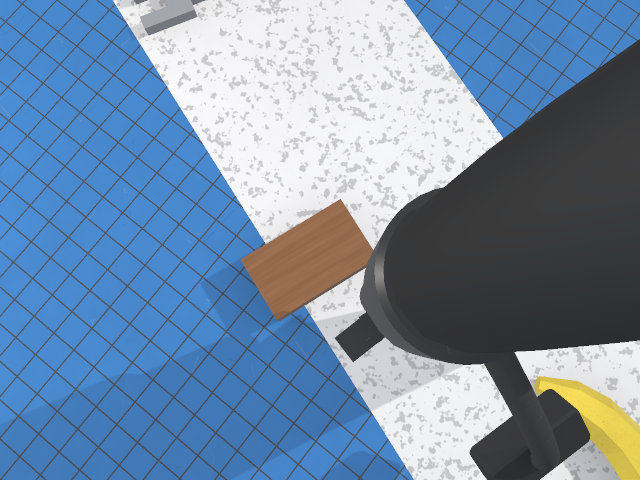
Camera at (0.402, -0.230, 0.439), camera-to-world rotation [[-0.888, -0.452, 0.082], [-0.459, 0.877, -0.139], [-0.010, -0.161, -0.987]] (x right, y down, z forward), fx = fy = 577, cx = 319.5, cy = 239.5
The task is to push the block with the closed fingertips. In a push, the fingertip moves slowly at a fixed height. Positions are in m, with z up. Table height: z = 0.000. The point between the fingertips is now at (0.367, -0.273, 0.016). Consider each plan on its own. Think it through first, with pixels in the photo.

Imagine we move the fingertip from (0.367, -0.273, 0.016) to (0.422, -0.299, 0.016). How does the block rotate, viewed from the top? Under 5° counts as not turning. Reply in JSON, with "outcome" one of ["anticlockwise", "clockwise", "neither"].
Center of mass: (309, 261)
Path: (395, 303) to (344, 237)
Looking along the push, its line passes 0.031 m right of the center of mass.
Pushing on the right turns it counterclockwise.
Answer: {"outcome": "anticlockwise"}

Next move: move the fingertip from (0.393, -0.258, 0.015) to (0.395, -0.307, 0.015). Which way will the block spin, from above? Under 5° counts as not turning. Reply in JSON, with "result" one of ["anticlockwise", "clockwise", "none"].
Center of mass: (309, 261)
Path: (353, 303) to (381, 245)
Looking along the push, its line passes 0.043 m right of the center of mass.
Pushing on the right turns it counterclockwise.
Answer: {"result": "anticlockwise"}

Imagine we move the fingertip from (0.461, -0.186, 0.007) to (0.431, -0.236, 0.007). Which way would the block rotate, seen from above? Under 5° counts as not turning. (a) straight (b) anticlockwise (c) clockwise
Center of mass: (309, 261)
Path: (227, 349) to (295, 308)
Looking along the push, its line passes 0.023 m right of the center of mass.
Pushing on the right turns it counterclockwise.
Answer: b
